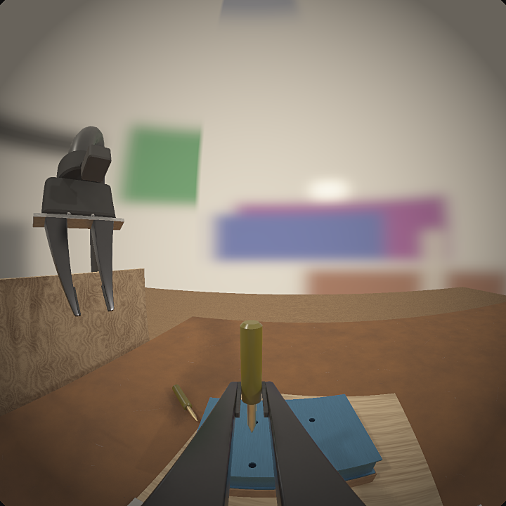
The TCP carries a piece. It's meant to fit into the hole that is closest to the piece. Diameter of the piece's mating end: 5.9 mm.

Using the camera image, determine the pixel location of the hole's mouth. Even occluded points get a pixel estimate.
x=252, y=465
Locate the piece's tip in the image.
x=251, y=432
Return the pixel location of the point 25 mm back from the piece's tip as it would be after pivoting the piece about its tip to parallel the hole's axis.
x=251, y=407
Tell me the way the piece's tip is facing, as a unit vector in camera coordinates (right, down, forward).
[0.00, 1.00, -0.02]
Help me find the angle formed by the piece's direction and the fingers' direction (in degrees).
90.7
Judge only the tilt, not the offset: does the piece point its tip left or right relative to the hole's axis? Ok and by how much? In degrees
0.0°
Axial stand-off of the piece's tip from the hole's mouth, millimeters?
43.4 mm
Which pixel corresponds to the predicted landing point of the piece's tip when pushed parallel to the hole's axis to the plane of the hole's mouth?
x=252, y=465
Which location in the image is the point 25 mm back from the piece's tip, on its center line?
x=251, y=407
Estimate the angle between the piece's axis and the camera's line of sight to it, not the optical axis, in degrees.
44.4
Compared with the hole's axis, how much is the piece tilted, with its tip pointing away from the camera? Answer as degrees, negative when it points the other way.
-0.4
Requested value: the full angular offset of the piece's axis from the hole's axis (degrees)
0.4
